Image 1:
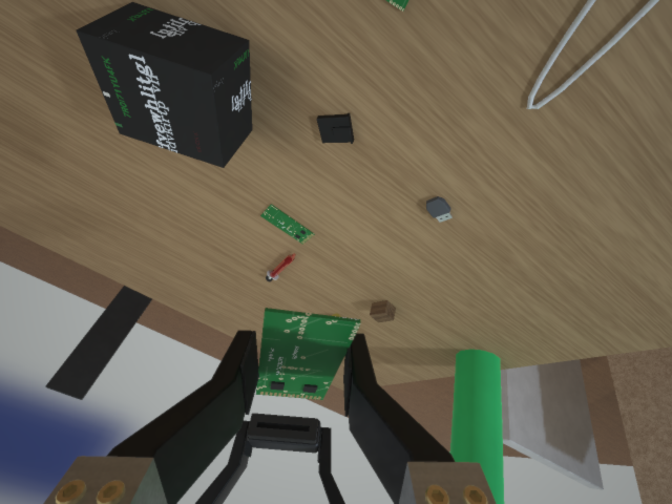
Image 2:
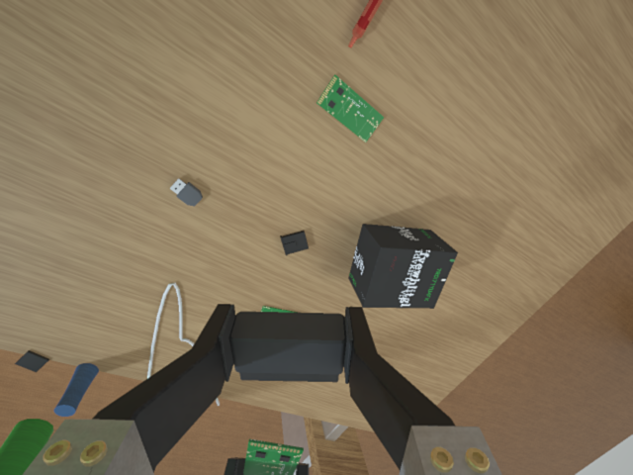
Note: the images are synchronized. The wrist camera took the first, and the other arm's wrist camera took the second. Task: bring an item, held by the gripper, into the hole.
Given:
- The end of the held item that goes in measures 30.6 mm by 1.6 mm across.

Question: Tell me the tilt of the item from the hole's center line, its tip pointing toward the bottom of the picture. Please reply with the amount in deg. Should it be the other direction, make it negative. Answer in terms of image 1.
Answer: 3
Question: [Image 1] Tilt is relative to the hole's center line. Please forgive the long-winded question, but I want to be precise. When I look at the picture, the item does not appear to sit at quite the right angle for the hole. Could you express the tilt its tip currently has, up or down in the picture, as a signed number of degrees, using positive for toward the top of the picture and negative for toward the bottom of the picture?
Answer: -3°
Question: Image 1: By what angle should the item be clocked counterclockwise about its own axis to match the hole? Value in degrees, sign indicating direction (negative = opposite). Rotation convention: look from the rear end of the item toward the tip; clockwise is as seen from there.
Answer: -3
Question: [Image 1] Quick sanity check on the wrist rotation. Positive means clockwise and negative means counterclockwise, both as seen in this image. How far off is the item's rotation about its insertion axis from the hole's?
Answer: -3°
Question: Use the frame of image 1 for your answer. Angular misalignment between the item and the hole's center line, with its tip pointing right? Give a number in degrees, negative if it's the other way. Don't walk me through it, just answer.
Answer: -10
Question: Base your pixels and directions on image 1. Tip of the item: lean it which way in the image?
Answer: Right
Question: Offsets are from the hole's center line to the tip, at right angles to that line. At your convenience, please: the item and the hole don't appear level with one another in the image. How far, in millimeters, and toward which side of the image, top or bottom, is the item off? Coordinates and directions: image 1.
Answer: Toward the bottom, 3 mm
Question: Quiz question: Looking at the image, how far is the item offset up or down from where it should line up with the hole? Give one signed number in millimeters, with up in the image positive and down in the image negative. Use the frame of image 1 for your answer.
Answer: -3 mm
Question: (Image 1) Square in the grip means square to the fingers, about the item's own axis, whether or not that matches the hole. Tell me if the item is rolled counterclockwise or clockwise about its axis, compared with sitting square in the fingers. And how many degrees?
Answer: 0°
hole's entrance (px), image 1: (283, 426)
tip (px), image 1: (290, 395)
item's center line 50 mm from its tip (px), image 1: (306, 341)
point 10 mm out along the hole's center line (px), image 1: (281, 422)
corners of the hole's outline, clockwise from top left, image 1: (257, 421), (309, 426), (309, 431), (256, 427)
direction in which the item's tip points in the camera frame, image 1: [-0.21, 0.68, 0.70]
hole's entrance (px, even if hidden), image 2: (290, 368)
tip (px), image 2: (276, 444)
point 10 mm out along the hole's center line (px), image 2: (291, 382)
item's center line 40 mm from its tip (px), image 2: (268, 471)
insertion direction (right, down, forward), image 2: [0.02, -0.84, -0.53]
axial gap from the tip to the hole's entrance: 0.065 m
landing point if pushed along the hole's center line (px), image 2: (269, 372)
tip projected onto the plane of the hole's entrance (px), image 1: (297, 431)
